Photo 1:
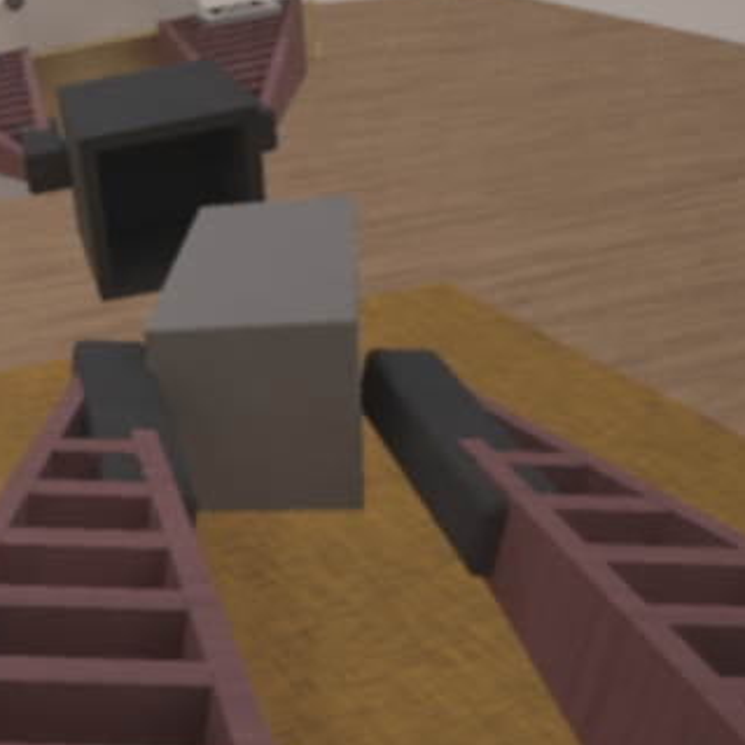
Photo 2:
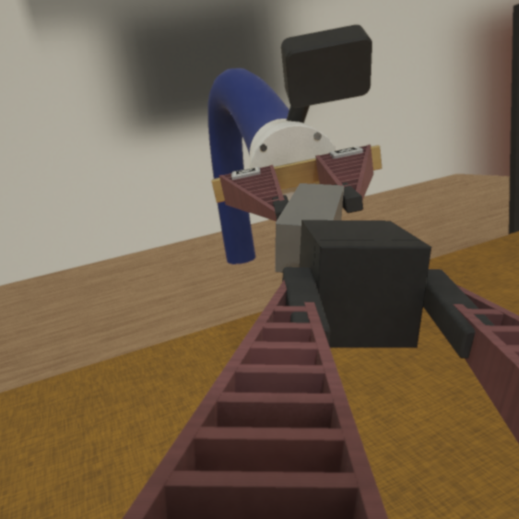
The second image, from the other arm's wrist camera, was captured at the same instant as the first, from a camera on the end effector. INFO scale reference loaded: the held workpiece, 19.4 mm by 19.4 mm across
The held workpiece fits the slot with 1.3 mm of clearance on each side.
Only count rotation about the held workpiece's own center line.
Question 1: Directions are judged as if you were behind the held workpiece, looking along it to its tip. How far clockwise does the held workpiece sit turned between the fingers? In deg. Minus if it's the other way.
-11
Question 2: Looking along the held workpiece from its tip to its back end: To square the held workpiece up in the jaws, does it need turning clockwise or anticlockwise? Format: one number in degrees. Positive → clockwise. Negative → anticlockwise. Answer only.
-11
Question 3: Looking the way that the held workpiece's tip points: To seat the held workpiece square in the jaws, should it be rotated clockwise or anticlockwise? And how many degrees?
Clockwise, 11°
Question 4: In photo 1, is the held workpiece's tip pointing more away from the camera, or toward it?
Away
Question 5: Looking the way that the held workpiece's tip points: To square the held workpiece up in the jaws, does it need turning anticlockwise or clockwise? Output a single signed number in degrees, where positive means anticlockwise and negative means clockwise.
-11
